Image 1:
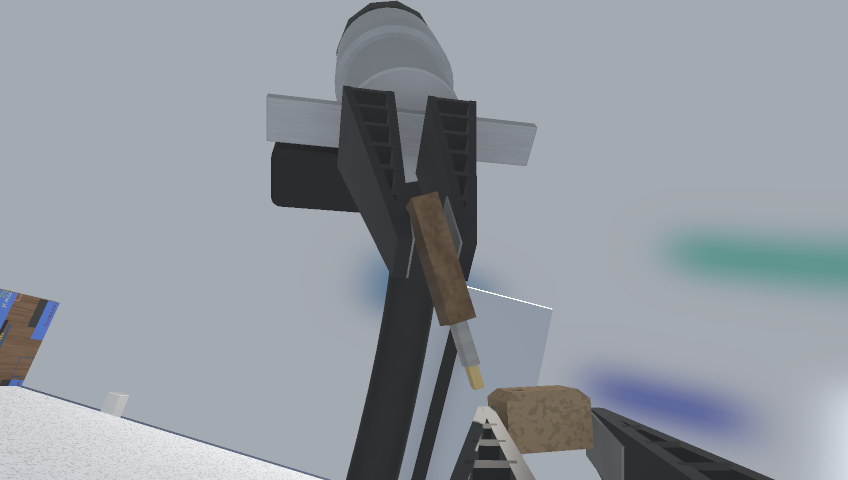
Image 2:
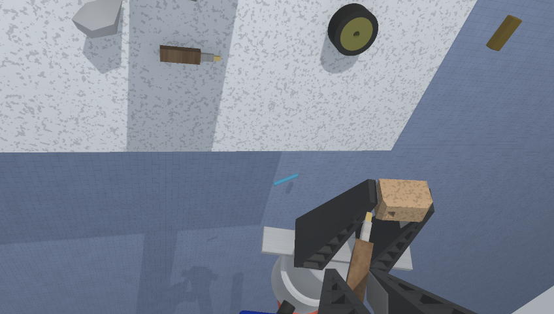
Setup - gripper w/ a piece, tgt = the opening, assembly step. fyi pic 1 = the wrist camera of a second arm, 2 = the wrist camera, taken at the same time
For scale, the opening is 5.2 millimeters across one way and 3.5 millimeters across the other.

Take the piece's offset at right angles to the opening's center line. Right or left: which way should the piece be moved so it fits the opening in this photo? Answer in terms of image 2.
right
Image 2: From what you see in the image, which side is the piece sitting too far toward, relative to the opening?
The left
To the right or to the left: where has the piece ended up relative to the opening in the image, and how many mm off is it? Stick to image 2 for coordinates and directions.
To the left, 11 mm
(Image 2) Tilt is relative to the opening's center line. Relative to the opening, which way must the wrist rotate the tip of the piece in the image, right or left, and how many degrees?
Left, 15 degrees
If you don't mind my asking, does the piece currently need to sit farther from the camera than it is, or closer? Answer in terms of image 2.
farther
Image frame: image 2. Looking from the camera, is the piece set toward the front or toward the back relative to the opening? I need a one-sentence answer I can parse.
It is set toward the front.
